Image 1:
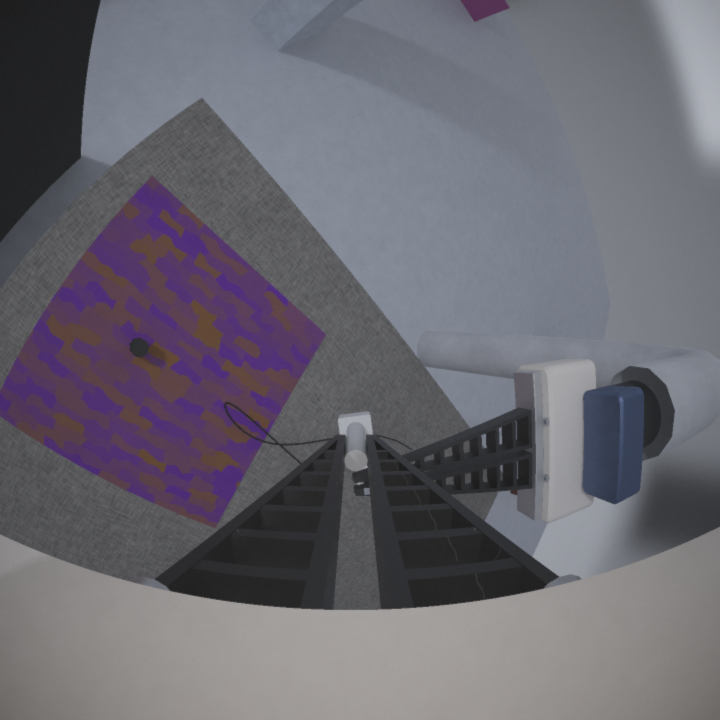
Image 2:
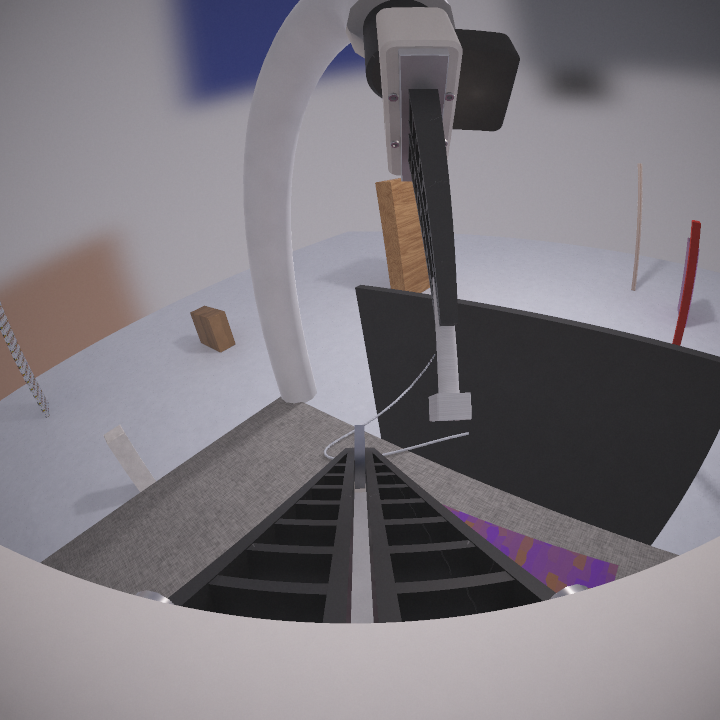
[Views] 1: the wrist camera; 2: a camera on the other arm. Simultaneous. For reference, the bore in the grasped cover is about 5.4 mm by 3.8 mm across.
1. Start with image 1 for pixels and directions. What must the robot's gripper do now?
Shift the grasped cover 4.3 mm right and 32.5 mm away from the camera. Then guide it straight on.
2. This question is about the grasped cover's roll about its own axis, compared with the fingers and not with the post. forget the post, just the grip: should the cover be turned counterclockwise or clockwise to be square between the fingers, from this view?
clockwise
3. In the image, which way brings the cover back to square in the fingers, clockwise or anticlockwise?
clockwise
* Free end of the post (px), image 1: (369, 491)
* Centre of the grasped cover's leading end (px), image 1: (355, 426)
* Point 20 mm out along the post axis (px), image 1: (371, 507)
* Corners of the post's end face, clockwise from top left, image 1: (363, 488), (374, 487), (375, 493), (364, 494)
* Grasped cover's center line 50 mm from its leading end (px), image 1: (355, 456)
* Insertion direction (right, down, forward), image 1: [-0.01, -0.02, 1.00]
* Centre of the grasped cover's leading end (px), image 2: (449, 420)
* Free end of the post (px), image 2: (359, 424)
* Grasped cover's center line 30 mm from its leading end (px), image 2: (446, 339)
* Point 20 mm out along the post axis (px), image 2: (358, 367)
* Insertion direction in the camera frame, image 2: [0.01, 0.98, -0.18]
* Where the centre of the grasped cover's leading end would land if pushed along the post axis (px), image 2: (449, 422)
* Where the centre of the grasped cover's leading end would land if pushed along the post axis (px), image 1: (355, 425)
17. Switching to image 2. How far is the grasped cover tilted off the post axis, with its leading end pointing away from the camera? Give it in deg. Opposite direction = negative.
0
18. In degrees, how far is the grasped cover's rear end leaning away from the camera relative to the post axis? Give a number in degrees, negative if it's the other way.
0
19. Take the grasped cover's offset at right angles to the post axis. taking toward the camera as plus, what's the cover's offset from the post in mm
-7.2 mm
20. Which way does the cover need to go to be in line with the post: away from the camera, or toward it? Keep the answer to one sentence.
It needs to go toward the camera.
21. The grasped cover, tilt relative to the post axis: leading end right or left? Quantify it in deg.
0°
